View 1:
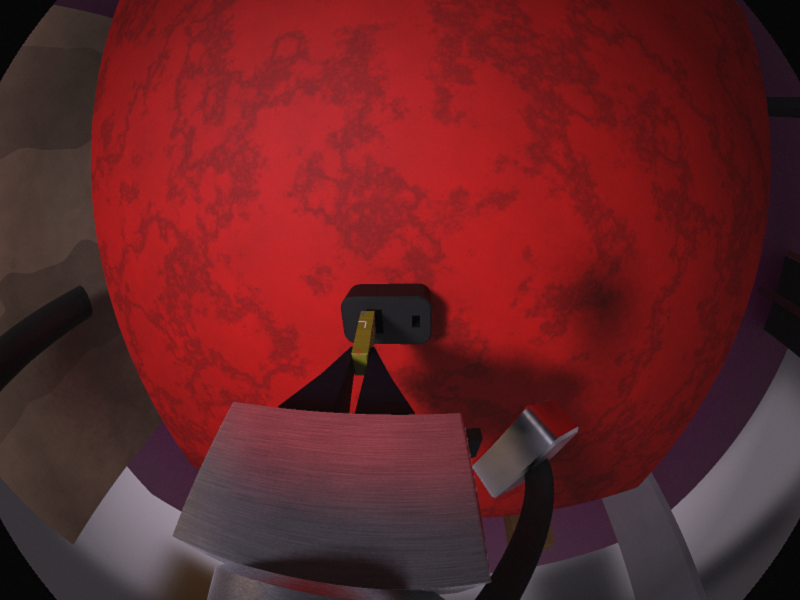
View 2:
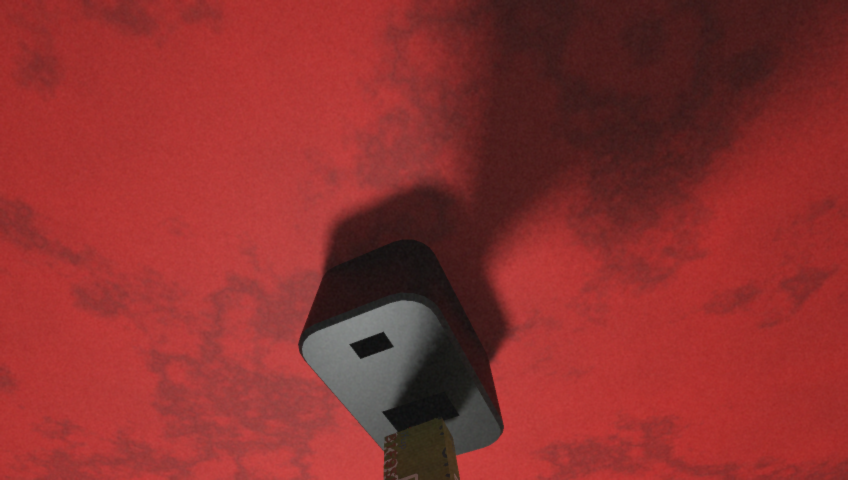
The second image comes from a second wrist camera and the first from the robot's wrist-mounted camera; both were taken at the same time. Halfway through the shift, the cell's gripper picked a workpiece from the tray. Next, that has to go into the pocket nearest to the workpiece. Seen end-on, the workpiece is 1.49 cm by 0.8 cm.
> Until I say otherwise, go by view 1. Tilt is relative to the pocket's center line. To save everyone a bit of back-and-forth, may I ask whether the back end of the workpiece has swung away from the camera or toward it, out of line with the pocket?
Away
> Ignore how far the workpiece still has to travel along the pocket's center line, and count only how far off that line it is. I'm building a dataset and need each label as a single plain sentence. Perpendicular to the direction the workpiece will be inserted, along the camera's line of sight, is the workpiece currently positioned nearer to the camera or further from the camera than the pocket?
It is positioned nearer to the camera.
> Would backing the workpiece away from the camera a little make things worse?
No
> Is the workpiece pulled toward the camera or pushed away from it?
pulled
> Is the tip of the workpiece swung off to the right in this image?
No.
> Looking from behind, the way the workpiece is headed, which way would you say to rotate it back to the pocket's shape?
Counterclockwise.
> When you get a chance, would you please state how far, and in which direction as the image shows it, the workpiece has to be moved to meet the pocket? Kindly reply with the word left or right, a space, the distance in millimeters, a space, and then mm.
right 4.0 mm
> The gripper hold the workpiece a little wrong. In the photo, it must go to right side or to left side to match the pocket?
Right side
